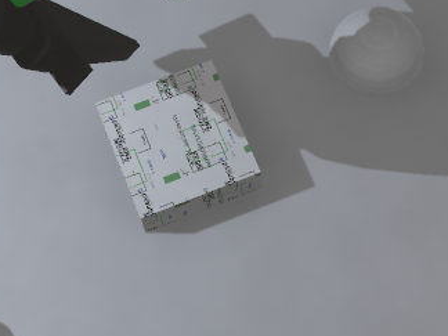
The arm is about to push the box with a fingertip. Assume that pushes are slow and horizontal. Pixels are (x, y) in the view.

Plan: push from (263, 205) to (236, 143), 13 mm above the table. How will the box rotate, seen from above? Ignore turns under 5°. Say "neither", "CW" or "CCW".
CCW
